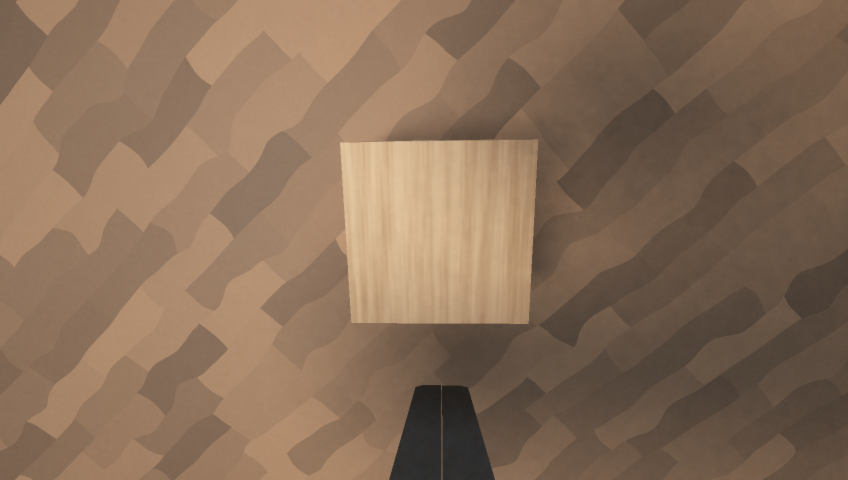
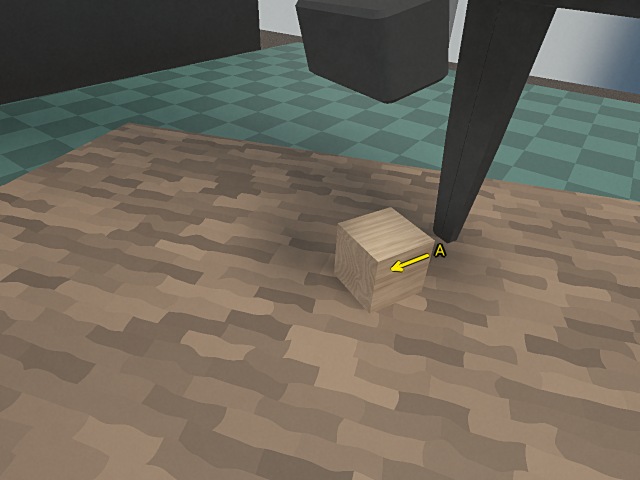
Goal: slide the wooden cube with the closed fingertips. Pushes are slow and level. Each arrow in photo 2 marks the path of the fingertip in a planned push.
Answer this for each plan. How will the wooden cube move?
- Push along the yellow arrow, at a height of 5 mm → It slides along with almost no turn.
